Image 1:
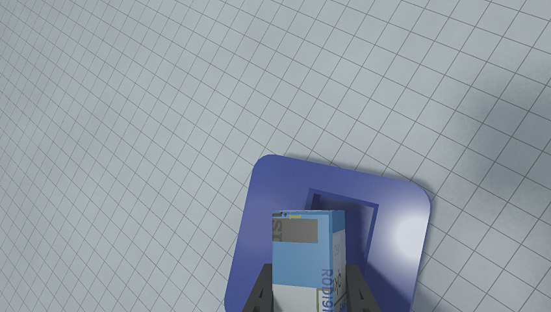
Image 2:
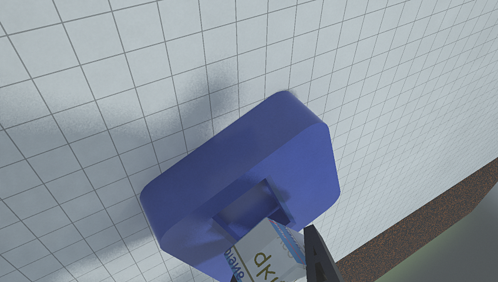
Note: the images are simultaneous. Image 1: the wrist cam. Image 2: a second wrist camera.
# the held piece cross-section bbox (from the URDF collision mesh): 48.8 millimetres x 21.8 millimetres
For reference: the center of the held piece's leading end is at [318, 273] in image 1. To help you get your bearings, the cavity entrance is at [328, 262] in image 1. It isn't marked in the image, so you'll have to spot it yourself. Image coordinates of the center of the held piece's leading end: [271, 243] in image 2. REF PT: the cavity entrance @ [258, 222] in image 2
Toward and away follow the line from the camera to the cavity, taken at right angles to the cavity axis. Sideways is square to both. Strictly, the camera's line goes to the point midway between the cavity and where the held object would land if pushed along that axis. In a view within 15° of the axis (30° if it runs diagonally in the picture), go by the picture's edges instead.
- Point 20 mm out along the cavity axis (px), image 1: [312, 270]
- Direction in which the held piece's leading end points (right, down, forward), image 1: [0.39, 0.11, 0.92]
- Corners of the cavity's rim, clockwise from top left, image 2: [212, 220], [267, 179], [292, 224], [251, 256]
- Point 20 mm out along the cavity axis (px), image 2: [283, 259]
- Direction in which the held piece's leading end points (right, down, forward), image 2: [-0.48, -0.63, 0.61]
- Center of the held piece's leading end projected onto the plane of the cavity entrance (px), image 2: [256, 221]
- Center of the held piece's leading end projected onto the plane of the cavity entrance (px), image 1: [328, 268]
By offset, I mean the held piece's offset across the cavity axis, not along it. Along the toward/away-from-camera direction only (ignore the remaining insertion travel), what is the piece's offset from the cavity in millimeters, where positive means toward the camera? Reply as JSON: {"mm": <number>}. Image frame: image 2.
{"mm": 2}
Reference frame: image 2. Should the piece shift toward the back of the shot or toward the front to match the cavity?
Toward the back
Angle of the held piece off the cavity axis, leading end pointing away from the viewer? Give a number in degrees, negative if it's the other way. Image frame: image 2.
0.0
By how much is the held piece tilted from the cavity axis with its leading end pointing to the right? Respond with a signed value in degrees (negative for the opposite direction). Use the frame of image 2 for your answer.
2.2
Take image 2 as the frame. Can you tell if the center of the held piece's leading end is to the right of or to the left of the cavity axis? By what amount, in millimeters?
0 mm
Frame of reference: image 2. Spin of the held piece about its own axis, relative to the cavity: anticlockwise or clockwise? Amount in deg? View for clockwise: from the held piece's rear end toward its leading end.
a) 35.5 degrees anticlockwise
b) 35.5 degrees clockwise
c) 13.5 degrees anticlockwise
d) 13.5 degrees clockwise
c
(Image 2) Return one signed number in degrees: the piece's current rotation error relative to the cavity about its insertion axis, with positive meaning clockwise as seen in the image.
-13.5
